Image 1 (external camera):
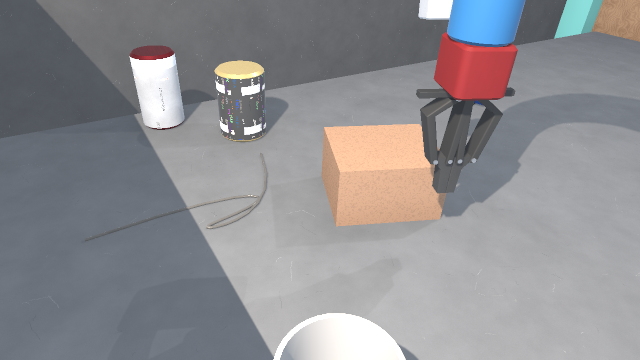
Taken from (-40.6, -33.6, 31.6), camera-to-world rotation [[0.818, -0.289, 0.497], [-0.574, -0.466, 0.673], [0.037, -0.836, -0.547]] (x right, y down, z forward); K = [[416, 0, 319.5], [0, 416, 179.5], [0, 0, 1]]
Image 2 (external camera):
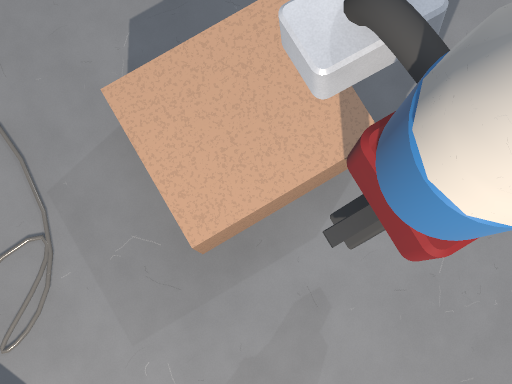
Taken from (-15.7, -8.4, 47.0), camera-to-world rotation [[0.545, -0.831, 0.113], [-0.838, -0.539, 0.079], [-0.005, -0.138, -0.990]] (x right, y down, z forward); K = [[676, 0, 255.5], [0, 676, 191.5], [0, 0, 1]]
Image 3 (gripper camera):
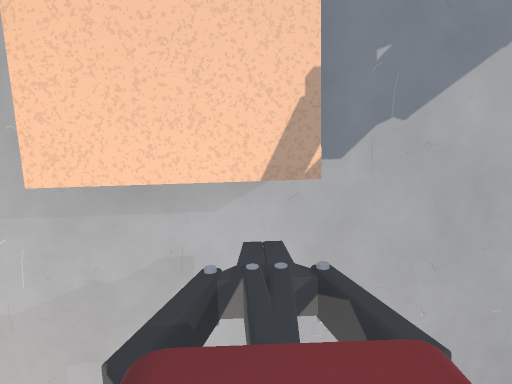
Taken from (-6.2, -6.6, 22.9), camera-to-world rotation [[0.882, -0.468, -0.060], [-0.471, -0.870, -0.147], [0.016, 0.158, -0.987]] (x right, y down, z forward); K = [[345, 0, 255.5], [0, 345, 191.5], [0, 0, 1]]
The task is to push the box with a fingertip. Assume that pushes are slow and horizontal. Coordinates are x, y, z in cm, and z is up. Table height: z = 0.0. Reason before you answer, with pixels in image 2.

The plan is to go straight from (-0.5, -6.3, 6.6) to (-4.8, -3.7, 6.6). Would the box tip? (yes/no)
Center of mass: (242, 127)
Path: (364, 59) to (292, 93)
The push is 6.6 cm up, and the edge of the base is 6.6 cm past the center of mass.
Tipping takes table friction over about 1.0, and most tables have less.
Answer: no
